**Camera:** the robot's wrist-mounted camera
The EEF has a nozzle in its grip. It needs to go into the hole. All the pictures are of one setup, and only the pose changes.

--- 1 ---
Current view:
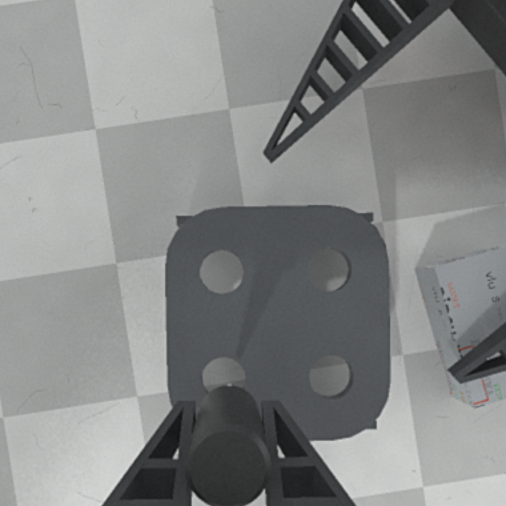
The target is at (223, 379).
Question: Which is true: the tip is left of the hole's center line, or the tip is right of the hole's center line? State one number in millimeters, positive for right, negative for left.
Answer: 1.9
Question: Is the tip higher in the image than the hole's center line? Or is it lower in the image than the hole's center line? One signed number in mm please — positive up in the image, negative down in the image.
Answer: -0.7
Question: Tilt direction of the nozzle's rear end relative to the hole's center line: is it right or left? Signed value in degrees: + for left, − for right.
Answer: 0
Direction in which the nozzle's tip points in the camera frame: [-0.01, -0.01, 1.00]

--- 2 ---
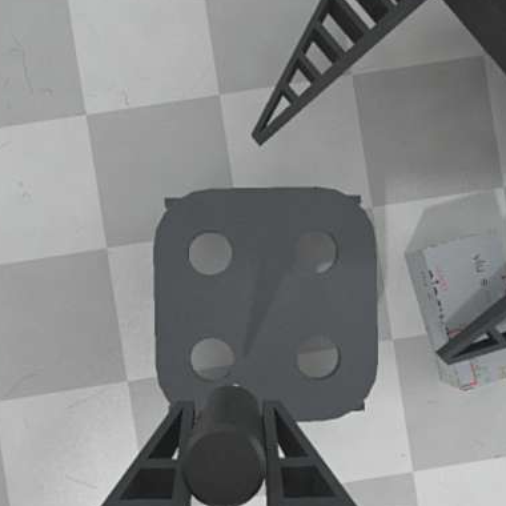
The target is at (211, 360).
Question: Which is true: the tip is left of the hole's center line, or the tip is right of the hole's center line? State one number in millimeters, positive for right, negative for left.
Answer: 7.7
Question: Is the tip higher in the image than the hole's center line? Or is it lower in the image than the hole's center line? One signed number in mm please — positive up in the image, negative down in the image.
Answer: -7.1
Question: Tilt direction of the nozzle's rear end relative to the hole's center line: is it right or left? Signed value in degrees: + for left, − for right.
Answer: 2
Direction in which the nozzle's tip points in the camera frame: [0.02, 0.00, 1.00]

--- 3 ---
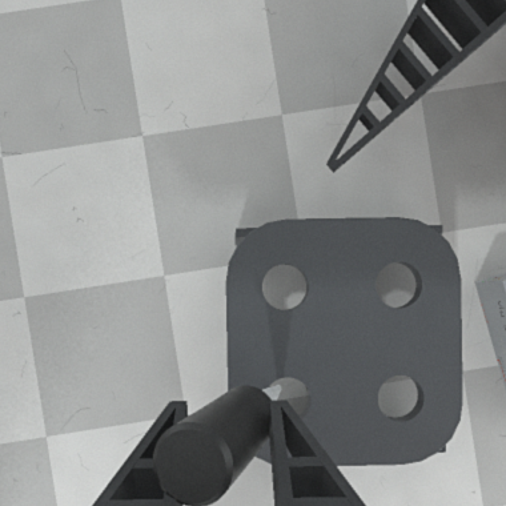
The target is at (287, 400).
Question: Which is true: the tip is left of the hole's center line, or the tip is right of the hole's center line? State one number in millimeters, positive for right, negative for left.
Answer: -3.1
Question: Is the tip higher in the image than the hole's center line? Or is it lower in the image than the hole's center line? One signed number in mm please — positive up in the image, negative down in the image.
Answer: 4.5
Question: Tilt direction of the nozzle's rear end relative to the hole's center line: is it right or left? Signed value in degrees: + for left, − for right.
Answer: 16
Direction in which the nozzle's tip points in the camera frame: [0.26, -0.01, 0.96]

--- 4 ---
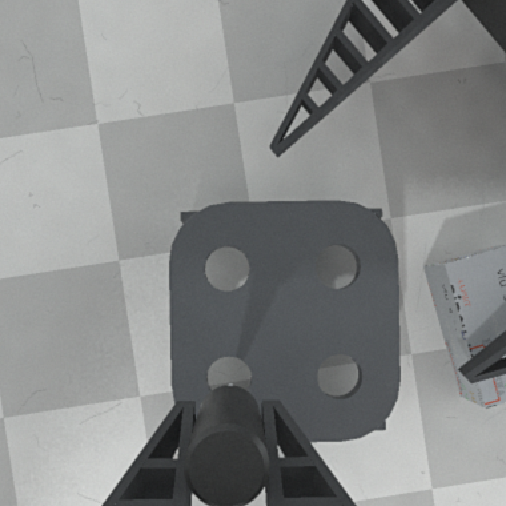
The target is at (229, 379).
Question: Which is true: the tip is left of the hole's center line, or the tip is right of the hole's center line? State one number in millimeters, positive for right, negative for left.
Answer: 0.5
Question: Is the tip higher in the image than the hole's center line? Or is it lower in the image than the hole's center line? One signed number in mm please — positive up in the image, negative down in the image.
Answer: -1.6
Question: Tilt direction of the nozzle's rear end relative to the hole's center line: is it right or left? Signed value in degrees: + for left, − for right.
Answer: 0
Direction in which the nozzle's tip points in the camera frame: [0.00, -0.01, 1.00]

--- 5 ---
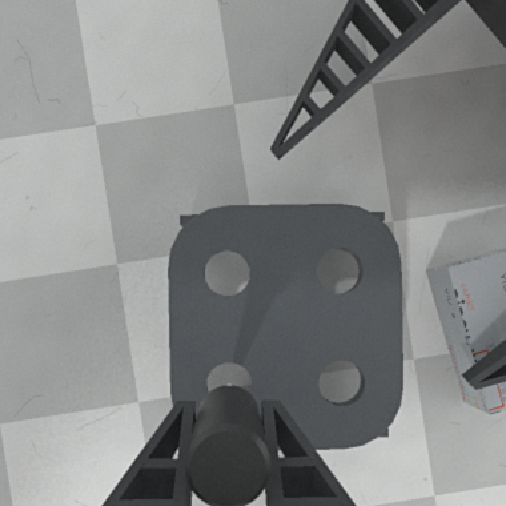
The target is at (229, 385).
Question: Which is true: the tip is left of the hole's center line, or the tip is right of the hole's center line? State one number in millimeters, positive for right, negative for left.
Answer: 0.0
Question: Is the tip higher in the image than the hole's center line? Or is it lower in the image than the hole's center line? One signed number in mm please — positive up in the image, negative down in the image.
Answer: 0.0
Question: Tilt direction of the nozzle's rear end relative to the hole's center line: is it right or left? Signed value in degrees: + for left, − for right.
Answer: 0
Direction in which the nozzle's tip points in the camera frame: [-0.01, -0.01, 1.00]

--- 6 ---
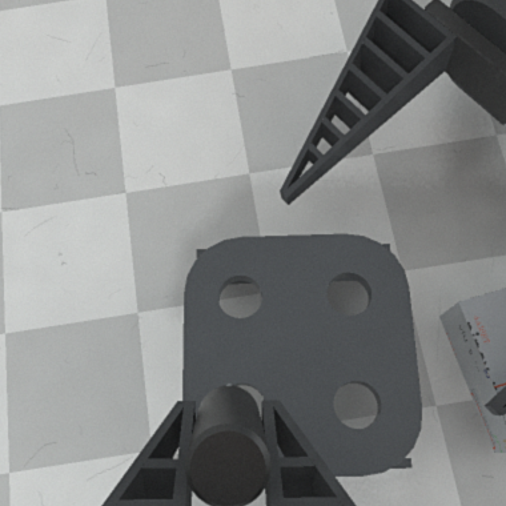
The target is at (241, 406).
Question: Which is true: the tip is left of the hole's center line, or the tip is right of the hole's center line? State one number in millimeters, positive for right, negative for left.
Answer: -3.9
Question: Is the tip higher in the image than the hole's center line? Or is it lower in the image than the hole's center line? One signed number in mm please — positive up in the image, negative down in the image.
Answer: 5.9
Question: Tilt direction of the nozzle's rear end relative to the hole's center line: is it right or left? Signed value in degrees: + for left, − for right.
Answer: -3
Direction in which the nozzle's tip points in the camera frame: [-0.01, -0.01, 1.00]

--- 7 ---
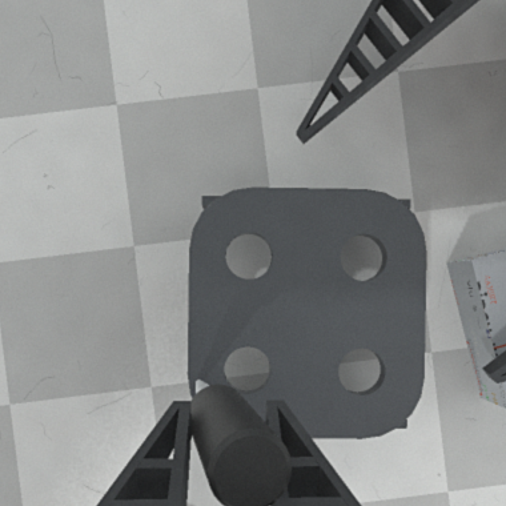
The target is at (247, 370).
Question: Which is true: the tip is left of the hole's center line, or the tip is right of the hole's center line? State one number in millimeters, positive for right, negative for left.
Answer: -15.2
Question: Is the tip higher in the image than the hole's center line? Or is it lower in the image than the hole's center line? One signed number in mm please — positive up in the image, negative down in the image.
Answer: -3.8
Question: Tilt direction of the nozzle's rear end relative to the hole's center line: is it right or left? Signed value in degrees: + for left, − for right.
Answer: -10
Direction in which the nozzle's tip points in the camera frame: [-0.18, -0.04, 0.98]

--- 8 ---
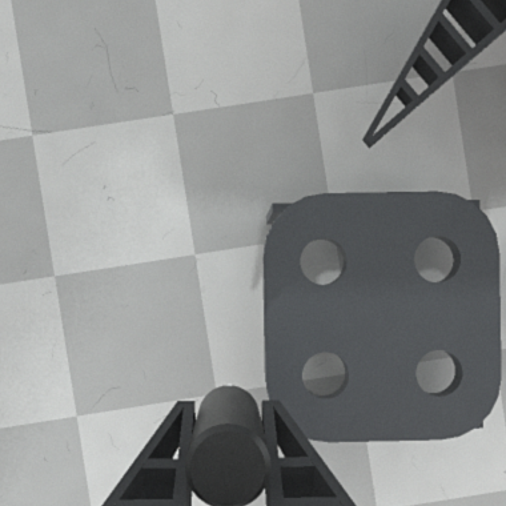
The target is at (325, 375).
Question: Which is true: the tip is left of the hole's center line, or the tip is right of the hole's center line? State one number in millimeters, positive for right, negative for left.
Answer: -30.3
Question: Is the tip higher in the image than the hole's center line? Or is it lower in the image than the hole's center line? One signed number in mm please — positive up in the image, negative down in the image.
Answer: -3.5
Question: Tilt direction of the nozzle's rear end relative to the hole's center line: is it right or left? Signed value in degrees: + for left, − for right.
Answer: 0
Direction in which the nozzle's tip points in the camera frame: [-0.01, -0.01, 1.00]
